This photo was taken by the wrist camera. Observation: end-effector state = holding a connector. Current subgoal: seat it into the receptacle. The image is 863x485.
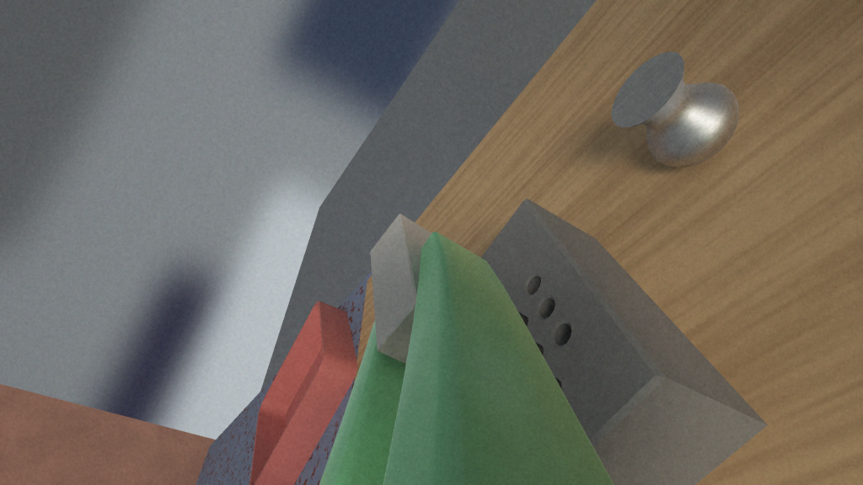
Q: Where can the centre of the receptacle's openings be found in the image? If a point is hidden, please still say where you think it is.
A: (545, 307)
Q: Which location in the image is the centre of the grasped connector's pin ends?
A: (536, 353)
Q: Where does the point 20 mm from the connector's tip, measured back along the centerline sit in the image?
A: (478, 321)
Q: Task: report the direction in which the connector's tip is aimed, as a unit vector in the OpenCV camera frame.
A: [0.79, 0.48, 0.40]
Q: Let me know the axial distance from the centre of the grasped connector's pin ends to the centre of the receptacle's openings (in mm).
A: 9.1
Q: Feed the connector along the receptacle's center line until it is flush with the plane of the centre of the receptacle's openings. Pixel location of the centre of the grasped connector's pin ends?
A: (562, 364)
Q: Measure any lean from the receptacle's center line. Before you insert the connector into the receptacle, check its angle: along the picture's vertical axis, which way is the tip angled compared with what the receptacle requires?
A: Down
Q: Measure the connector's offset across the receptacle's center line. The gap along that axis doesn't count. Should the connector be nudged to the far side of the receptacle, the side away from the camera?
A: Yes
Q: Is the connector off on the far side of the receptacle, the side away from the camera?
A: No
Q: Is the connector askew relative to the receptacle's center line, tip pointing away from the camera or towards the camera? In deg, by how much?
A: 2° away
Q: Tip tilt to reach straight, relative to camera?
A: 2° toward the camera.
